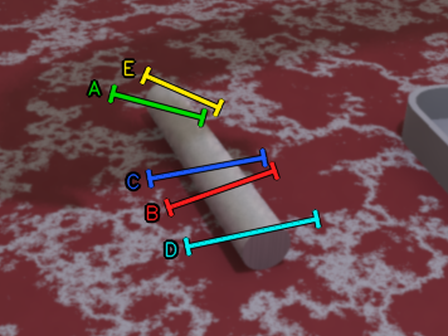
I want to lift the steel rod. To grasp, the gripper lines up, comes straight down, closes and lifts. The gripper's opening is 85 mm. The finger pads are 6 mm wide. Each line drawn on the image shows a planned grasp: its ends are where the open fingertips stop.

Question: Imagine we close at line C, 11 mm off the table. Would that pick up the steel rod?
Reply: Yes.
